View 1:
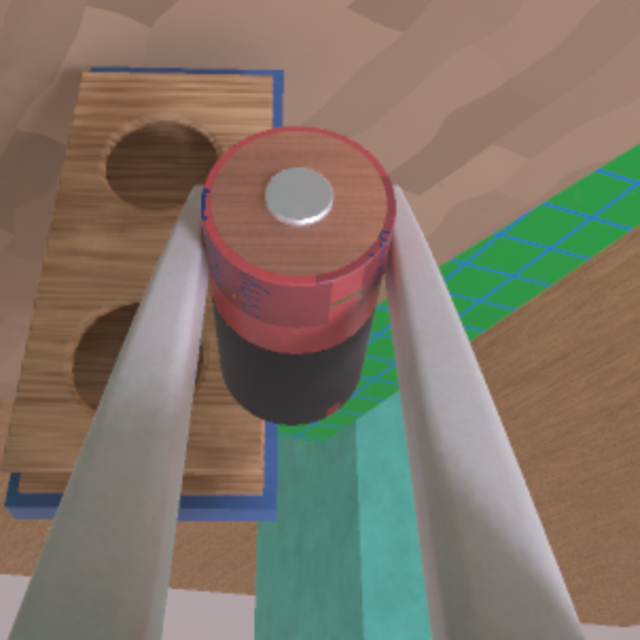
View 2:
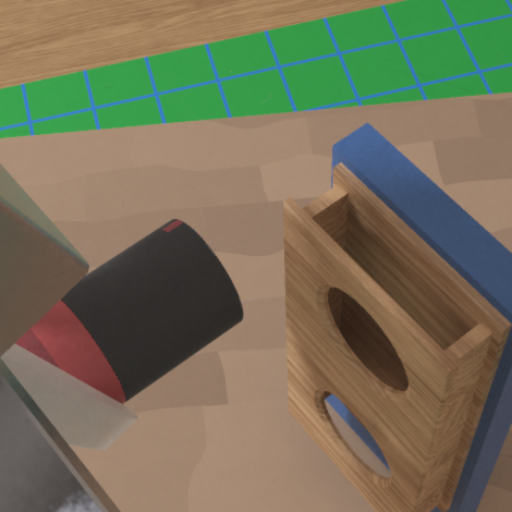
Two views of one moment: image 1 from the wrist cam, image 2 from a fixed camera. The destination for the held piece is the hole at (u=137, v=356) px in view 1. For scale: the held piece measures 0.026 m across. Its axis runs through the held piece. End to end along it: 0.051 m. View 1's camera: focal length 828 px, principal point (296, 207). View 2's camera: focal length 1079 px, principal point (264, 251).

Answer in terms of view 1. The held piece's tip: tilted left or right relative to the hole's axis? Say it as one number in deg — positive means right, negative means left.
0
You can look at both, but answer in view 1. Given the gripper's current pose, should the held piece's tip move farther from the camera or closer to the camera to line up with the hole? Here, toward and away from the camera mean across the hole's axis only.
farther
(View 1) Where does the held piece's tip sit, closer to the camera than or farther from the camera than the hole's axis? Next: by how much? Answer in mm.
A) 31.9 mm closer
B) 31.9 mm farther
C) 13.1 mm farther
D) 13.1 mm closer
D
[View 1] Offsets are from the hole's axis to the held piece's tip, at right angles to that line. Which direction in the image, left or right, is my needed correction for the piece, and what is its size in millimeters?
Left, 29.0 mm
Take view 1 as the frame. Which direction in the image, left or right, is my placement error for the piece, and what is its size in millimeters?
Right, 29.0 mm
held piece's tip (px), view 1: (291, 357)
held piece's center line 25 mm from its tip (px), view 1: (294, 290)
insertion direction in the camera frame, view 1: [-0.02, 0.57, 0.82]
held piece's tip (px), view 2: (207, 270)
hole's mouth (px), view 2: (361, 343)
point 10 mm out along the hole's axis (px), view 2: (324, 371)
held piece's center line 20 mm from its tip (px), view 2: (128, 322)
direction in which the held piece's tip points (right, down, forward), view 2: [0.79, -0.53, 0.31]
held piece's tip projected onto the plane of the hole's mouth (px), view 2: (268, 229)
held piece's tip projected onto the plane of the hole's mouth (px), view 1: (289, 392)
